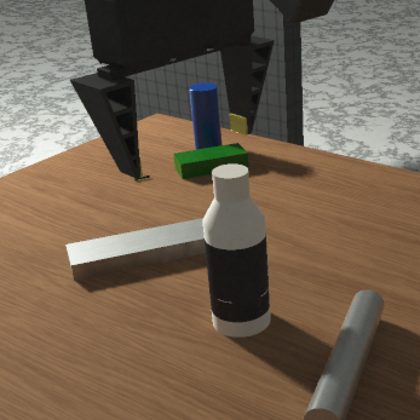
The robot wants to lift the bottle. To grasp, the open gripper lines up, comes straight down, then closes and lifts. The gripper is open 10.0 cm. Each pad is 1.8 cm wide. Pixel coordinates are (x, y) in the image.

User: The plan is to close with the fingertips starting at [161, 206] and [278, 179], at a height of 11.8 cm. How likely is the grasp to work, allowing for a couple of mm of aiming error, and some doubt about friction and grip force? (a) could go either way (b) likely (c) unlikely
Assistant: b
